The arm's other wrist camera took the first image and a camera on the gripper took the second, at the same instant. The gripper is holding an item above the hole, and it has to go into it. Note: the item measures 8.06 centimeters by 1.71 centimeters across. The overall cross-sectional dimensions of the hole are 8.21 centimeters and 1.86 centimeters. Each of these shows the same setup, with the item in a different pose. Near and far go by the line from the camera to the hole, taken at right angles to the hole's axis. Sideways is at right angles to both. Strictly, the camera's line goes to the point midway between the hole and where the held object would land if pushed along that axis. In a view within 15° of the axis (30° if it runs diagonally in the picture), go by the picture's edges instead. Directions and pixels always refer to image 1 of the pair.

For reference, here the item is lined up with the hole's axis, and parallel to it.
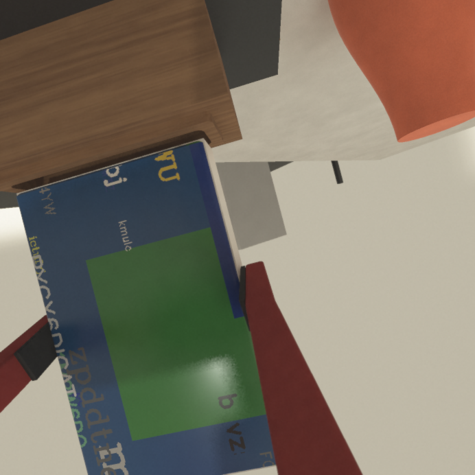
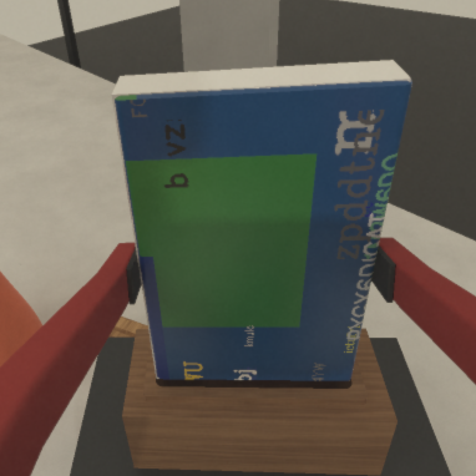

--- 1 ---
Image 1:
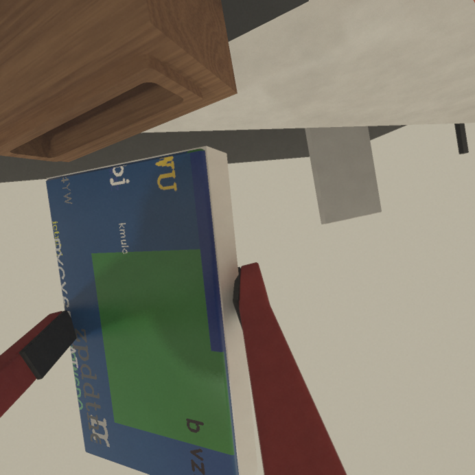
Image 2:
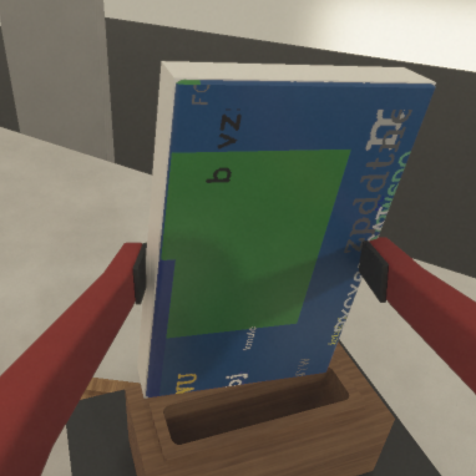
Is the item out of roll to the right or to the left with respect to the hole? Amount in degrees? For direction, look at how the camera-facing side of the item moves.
Right, 3°
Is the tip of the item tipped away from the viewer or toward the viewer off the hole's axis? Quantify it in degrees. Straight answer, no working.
Toward, 4°
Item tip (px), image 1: [129, 166]

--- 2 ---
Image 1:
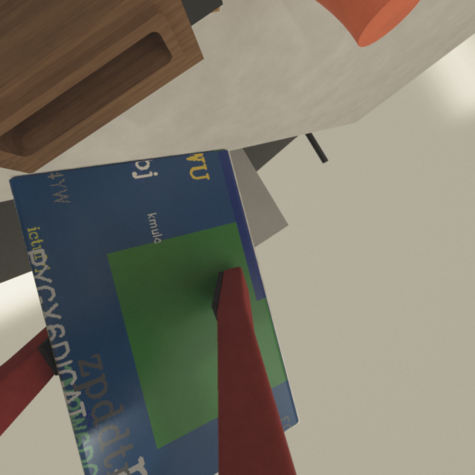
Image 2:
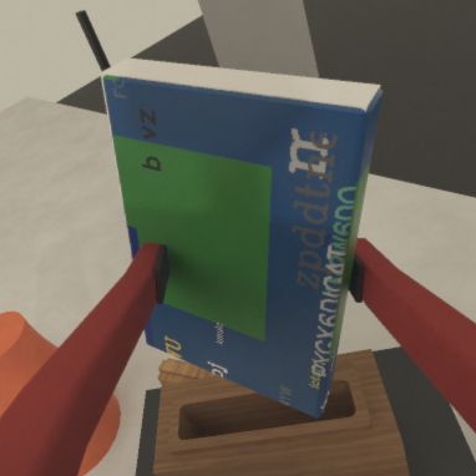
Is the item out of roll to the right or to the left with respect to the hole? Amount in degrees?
Right, 27°
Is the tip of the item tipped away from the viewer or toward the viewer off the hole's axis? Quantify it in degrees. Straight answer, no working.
Toward, 6°
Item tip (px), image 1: [133, 165]
